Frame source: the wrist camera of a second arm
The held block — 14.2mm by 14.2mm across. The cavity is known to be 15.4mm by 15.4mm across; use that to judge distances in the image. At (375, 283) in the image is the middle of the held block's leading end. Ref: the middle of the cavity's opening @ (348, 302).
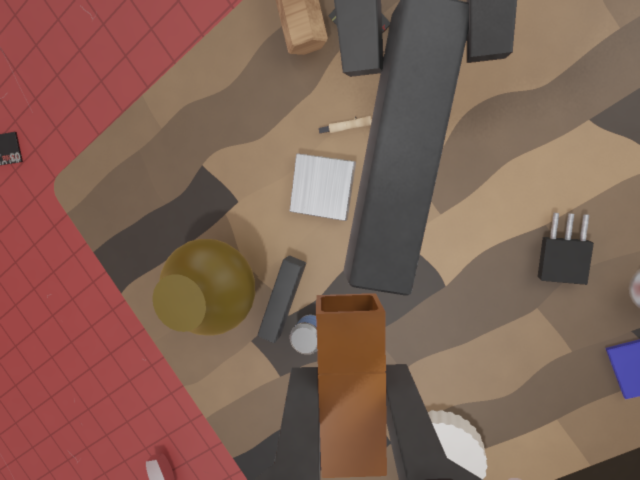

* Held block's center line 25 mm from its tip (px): (396, 177)
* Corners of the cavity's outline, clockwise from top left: (320, 296), (372, 294), (379, 310), (321, 312)
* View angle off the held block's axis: 77°
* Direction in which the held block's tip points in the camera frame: [-0.17, 0.97, 0.16]
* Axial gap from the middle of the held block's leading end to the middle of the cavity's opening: 10.0 mm
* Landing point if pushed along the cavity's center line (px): (375, 324)
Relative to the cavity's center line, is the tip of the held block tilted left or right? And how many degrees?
12° left
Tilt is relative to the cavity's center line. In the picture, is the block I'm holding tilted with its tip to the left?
Yes
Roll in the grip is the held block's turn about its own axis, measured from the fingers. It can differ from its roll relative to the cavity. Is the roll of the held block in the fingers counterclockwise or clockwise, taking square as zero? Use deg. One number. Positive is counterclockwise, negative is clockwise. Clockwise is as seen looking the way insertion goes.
18
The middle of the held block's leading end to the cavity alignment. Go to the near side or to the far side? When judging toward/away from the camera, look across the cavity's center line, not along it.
Far side
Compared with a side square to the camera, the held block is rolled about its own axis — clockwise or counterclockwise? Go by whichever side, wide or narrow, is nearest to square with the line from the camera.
Counterclockwise
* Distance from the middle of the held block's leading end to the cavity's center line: 19.2 mm
